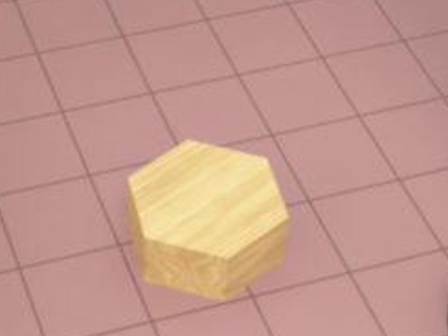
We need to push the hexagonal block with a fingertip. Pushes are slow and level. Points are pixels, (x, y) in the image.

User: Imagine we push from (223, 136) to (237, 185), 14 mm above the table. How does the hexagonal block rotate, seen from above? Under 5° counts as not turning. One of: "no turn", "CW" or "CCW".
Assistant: CW

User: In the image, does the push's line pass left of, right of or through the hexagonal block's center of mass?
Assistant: Right of it

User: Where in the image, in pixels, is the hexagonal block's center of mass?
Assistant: (205, 218)

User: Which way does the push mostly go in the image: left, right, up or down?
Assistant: down
